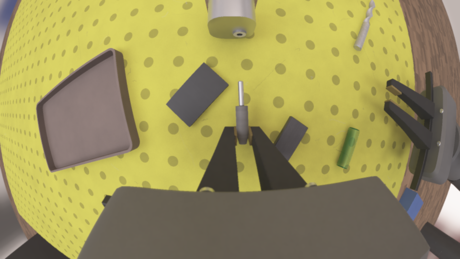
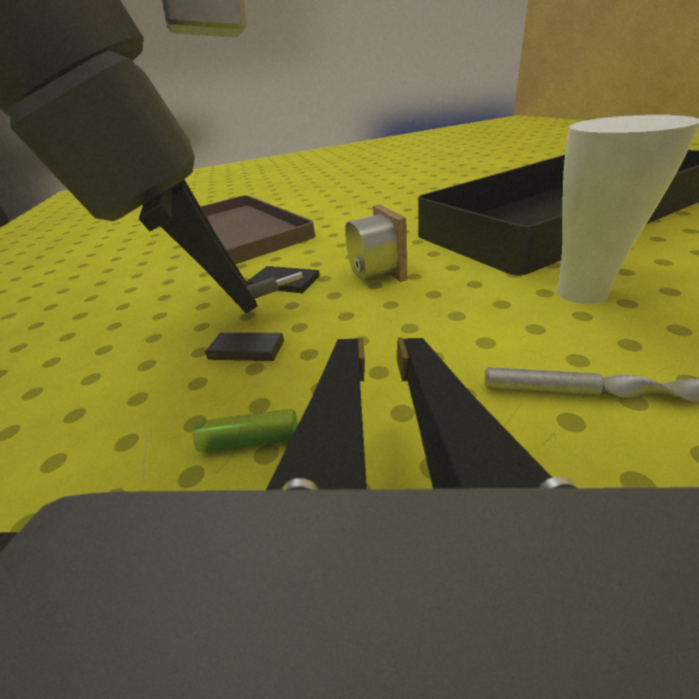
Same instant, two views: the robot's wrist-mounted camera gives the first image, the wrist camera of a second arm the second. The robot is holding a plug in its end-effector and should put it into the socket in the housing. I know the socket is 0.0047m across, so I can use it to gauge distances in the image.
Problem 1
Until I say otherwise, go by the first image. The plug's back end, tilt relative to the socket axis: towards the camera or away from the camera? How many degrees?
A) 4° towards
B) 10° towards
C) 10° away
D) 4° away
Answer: D

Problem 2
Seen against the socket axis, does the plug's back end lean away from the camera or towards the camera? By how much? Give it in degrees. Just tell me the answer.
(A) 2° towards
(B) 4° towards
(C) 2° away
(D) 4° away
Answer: D

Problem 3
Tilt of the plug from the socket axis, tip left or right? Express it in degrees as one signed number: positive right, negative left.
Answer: -2

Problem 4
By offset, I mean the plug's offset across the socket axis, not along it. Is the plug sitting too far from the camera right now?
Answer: No

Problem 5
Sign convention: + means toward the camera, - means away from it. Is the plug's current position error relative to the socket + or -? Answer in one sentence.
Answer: The error is +.

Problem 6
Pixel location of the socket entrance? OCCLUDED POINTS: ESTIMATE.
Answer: x=239, y=34

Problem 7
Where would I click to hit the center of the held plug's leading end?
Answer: x=240, y=81

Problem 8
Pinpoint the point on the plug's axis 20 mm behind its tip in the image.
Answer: x=241, y=108

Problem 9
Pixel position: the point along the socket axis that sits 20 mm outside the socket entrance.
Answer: x=240, y=58

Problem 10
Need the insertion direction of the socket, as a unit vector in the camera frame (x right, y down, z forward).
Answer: [-0.01, -0.99, -0.13]

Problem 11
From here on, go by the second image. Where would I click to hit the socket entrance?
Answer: x=357, y=264

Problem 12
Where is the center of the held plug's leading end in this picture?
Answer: x=302, y=274

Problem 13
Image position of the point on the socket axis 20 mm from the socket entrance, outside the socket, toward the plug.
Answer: x=329, y=271

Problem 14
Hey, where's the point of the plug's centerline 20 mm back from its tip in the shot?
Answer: x=272, y=284

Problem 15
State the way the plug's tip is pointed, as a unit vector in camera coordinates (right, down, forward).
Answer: [0.90, -0.37, 0.22]

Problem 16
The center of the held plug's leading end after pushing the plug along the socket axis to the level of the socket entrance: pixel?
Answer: x=356, y=260

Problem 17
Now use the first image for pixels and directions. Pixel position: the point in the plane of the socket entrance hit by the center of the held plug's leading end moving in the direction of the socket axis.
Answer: x=239, y=33

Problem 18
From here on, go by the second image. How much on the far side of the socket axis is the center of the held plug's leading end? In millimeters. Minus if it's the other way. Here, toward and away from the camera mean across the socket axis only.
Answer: -1

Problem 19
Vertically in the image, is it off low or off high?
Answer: High

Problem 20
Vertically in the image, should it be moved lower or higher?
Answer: Lower
